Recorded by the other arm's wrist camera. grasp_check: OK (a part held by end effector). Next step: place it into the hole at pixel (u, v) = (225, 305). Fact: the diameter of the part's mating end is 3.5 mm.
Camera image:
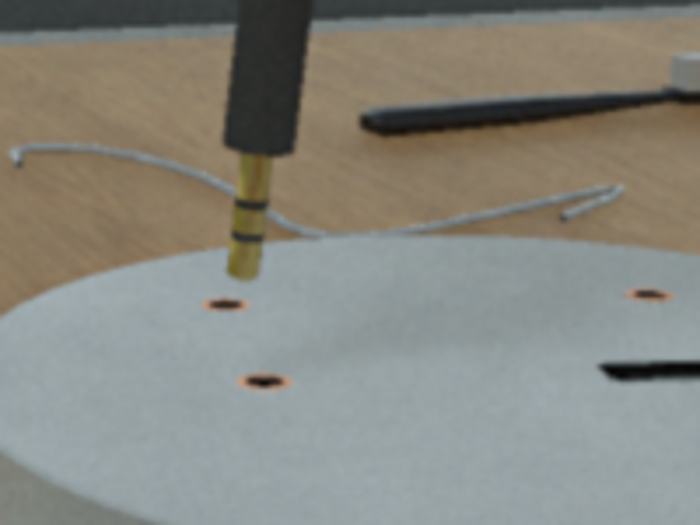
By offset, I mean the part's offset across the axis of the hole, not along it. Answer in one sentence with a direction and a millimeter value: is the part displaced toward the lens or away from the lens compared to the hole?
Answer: It is displaced 28 mm toward the lens.
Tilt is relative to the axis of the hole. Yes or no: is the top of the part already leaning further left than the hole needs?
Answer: no
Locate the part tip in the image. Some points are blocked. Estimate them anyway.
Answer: (242, 278)
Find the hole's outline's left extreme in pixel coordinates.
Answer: (207, 304)
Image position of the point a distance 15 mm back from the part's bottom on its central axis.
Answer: (259, 137)
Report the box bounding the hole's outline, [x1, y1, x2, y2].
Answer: [207, 300, 243, 310]
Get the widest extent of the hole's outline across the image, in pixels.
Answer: 36 px
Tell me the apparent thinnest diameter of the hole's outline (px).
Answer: 10 px
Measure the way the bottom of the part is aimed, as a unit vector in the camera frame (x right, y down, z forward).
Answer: [-0.12, 0.98, 0.12]
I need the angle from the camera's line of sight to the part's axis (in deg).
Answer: 74°
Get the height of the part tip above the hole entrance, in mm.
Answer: 11 mm
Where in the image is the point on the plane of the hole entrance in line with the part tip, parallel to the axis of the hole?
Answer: (239, 379)
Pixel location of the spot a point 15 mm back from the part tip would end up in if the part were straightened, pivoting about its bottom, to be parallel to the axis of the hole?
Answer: (245, 135)
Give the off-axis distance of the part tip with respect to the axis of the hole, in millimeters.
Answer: 29 mm
